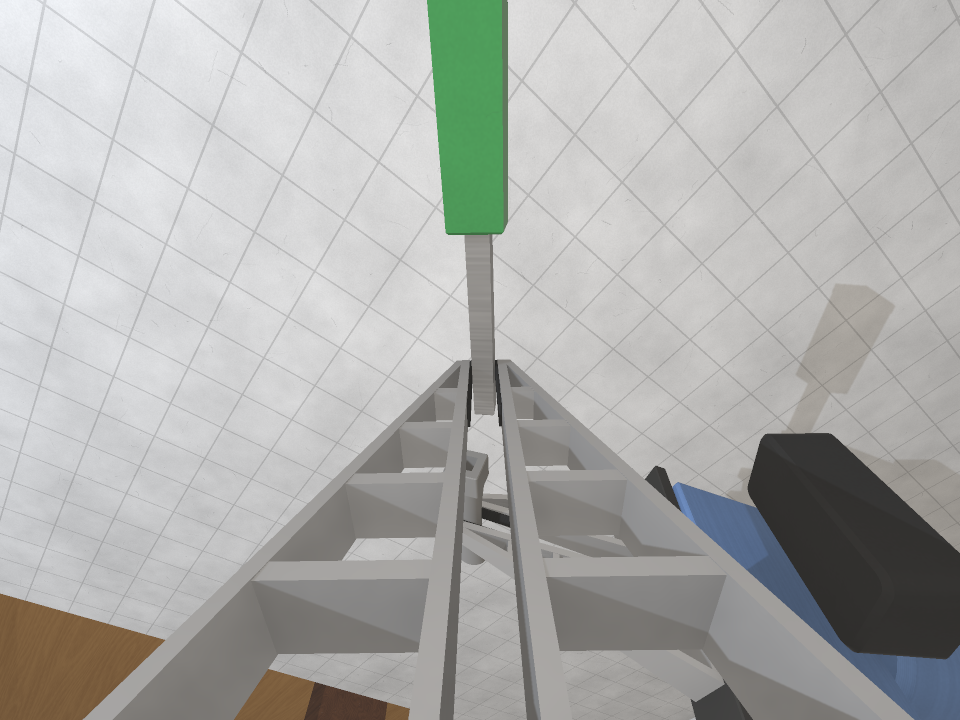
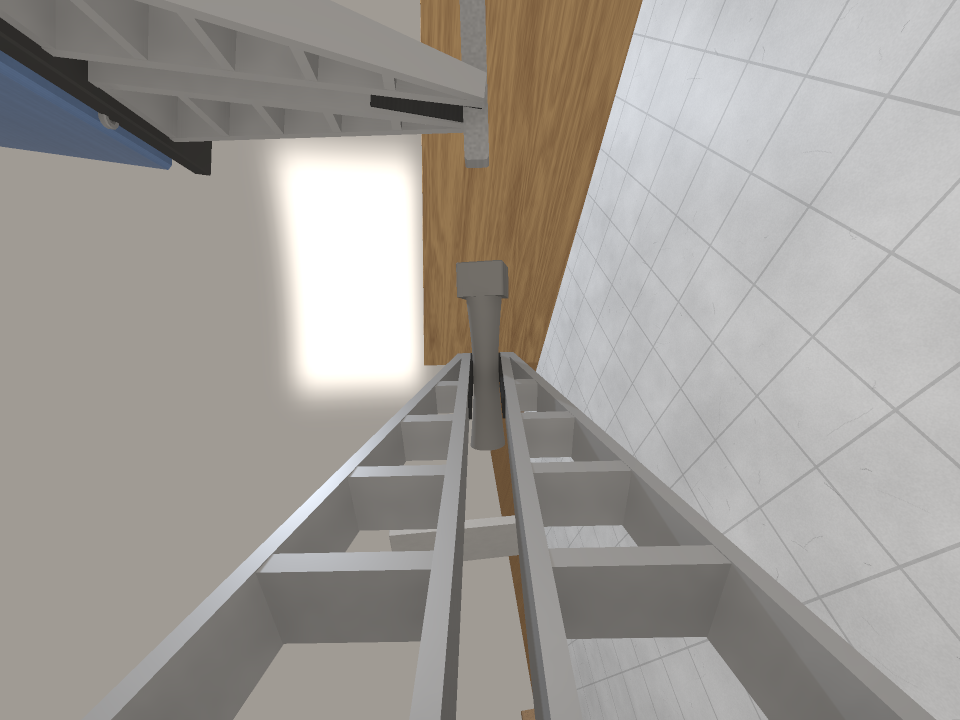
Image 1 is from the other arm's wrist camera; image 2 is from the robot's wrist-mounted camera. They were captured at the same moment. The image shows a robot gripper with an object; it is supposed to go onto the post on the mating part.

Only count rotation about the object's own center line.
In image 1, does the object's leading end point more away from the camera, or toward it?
Toward
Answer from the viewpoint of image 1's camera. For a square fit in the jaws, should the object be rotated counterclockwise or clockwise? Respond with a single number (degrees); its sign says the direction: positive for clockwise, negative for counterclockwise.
-11
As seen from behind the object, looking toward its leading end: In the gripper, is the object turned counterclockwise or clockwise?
Counterclockwise
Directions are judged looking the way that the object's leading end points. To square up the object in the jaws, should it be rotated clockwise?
Yes
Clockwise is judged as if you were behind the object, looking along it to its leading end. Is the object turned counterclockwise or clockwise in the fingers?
Counterclockwise
